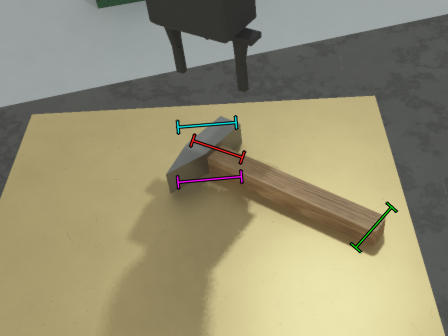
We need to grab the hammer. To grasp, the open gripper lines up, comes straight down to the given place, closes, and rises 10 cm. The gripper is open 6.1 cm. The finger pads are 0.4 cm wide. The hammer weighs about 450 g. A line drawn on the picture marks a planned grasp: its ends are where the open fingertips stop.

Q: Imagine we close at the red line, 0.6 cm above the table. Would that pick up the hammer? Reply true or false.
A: true
